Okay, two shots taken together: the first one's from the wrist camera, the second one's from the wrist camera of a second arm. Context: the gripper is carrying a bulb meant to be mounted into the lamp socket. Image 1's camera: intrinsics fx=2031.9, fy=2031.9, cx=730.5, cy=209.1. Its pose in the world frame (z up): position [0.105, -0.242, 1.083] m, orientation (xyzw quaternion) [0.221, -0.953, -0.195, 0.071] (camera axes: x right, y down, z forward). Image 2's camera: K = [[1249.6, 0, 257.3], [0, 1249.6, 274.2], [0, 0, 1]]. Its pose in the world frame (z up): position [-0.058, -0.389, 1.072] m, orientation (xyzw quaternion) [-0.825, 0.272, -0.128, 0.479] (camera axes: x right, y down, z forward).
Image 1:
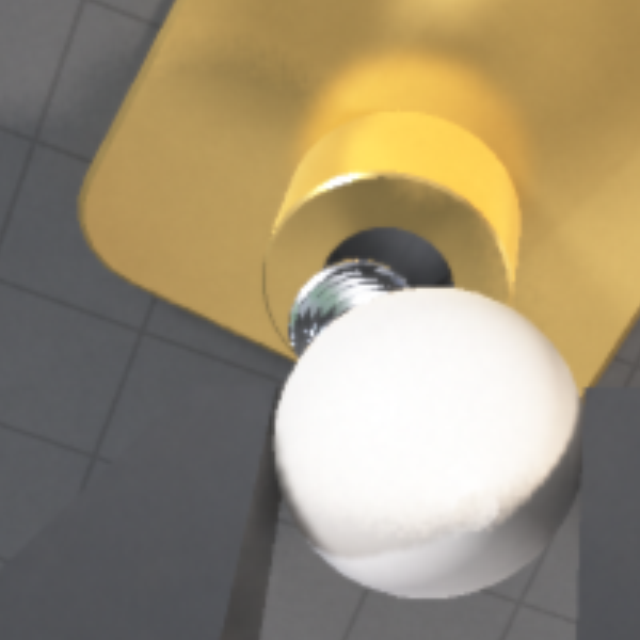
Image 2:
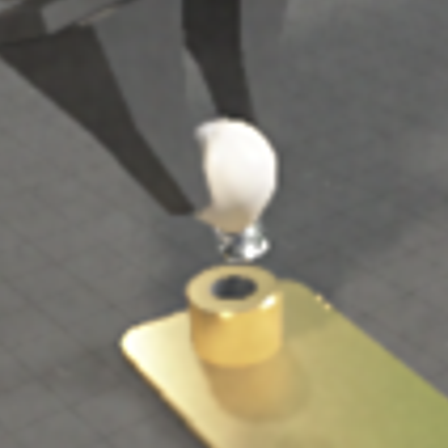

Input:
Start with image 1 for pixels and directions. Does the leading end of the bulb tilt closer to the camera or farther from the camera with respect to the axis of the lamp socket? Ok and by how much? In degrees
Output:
9° farther

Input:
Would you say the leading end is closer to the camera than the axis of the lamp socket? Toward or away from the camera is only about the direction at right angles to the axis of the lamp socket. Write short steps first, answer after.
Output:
Image 1: leading end at (352, 318), lamp socket at (387, 287)
Image 2: leading end at (243, 245), lamp socket at (233, 288)
Let g be the gap along the axis, d the offset away from image 1's camera, and s the offset to the right in image 1
s ≈ -2.4 mm
In image 1 it looks 3.4 mm out along the axis: 0.45 g + 0.89 d + 0.01 s = 3.4
In image 2 it looks 10.4 mm out along the axis: 0.86 g + 0.38 d - 0.35 s = 10.4
Solving: g = 12.1 mm, d = -2.3 mm
So: yes

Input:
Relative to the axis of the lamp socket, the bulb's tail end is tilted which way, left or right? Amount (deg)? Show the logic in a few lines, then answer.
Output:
Leading end at (352, 318)
30 mm back along its center line: (443, 460)
If it were straight, that would be at (305, 496)
The difference has a component of 125.4 px right
At about 13.11 px/mm, that's 125.4 / 13.11 = 9.6 mm
Its tail end leans asin(9.6 / 30) = 19° that way, so its leading end points left
So: 19° right
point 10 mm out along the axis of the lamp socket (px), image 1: (376, 335)
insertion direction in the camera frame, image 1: [-0.05, -0.40, 0.91]
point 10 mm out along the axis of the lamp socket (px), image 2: (230, 254)
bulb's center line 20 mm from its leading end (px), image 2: (229, 192)
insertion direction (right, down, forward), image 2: [0.05, 0.86, 0.51]
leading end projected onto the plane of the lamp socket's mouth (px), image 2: (246, 287)
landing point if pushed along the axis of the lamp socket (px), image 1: (368, 260)
